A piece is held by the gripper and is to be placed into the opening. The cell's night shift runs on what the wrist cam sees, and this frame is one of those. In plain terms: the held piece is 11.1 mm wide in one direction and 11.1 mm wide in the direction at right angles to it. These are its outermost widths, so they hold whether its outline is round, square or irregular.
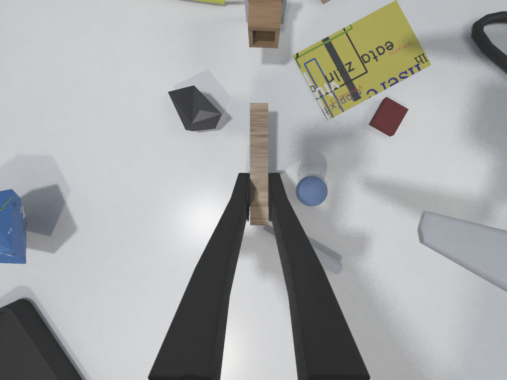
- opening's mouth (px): [263, 38]
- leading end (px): [259, 105]
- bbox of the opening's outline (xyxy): [252, 30, 275, 45]
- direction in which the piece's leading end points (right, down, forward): [0.00, -1.00, -0.05]
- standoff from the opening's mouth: 33.7 mm
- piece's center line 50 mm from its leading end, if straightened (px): [255, 185]
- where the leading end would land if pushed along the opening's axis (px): [261, 51]
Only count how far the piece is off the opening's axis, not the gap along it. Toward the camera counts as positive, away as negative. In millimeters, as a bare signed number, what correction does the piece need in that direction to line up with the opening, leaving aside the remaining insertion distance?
12.8
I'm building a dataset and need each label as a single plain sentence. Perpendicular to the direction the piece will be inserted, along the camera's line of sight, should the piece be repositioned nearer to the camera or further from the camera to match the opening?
It should be repositioned nearer to the camera.
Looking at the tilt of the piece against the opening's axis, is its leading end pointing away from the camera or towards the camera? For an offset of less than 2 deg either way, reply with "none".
towards
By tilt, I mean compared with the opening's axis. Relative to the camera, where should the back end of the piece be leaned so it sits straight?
Toward the camera
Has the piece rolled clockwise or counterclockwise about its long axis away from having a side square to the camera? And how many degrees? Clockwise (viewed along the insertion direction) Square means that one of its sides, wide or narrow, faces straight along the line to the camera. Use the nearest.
0 deg
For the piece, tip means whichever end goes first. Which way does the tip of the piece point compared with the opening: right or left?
Left
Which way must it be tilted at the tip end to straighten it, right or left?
right
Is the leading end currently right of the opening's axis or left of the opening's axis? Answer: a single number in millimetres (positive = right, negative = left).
-1.2
